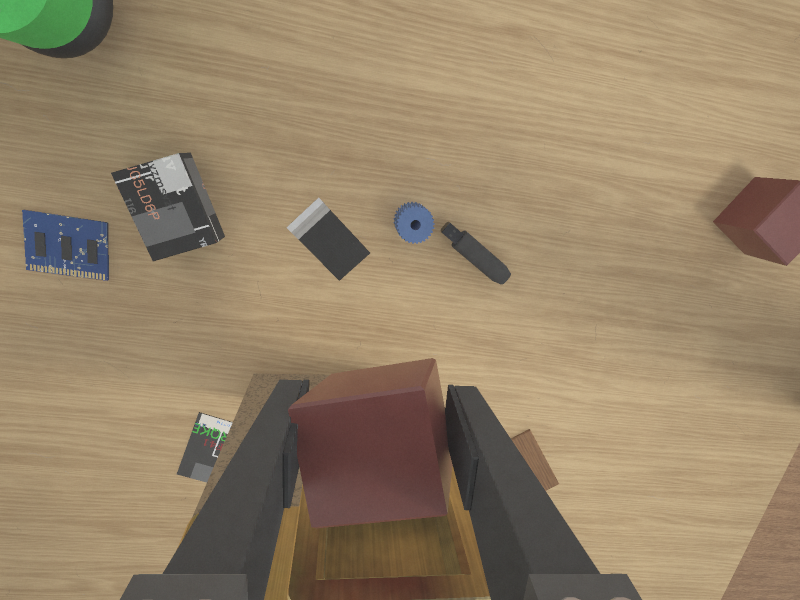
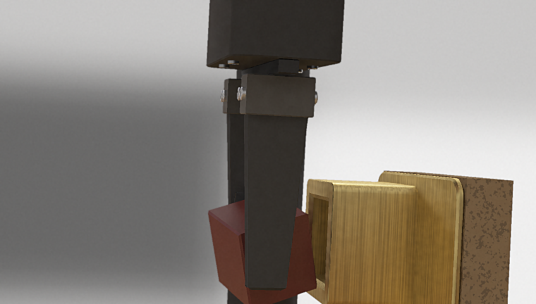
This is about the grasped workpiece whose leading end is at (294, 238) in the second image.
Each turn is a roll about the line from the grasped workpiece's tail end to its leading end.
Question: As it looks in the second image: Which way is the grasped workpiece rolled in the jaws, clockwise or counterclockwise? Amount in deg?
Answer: 14 deg clockwise

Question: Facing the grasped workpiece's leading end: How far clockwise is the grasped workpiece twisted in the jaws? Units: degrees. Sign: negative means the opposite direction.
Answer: -14

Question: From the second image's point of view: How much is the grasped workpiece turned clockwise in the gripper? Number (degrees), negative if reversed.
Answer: 14

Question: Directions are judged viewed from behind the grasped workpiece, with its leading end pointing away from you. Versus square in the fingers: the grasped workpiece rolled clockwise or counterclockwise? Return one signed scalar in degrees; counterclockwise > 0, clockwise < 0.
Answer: -14
